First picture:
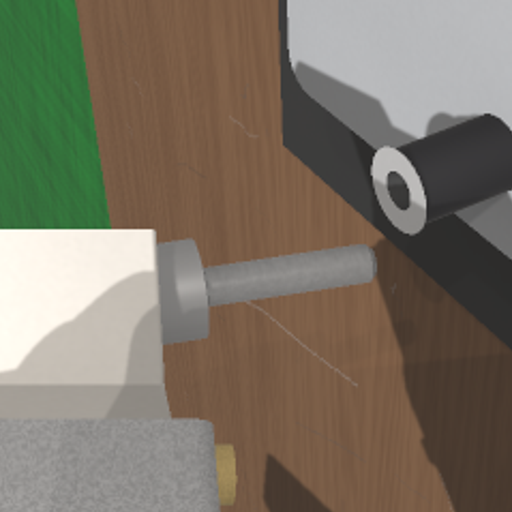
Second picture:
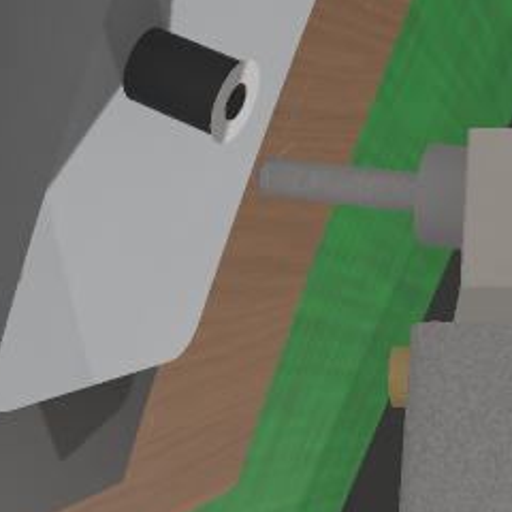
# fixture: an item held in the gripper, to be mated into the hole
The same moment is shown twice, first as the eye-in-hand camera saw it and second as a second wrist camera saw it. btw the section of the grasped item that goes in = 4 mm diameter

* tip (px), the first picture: (372, 262)
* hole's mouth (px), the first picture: (398, 190)
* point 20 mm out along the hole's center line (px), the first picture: (230, 256)
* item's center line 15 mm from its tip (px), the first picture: (227, 284)
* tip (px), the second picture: (261, 175)
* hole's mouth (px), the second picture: (235, 101)
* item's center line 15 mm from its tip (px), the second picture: (398, 190)
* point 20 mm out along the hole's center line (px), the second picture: (398, 170)
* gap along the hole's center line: 6.9 mm
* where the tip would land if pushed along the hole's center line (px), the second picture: (206, 151)
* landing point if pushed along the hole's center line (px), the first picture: (430, 238)
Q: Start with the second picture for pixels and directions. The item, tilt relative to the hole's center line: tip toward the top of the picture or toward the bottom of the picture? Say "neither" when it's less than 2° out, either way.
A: down
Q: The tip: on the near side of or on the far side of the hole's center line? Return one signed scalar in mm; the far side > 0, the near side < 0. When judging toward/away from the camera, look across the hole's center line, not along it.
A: -1.8
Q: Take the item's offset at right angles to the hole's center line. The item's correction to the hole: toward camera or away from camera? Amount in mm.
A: Away from camera, 1.8 mm.
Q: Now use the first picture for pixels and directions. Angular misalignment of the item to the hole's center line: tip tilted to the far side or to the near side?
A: near side
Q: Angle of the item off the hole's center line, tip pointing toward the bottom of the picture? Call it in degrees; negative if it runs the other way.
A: 13
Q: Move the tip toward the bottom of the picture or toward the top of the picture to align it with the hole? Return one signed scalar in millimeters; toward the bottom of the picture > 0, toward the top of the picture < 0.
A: -5.9
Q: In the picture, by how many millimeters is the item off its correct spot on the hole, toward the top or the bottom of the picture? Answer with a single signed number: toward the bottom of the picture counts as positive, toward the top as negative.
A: +5.9 mm
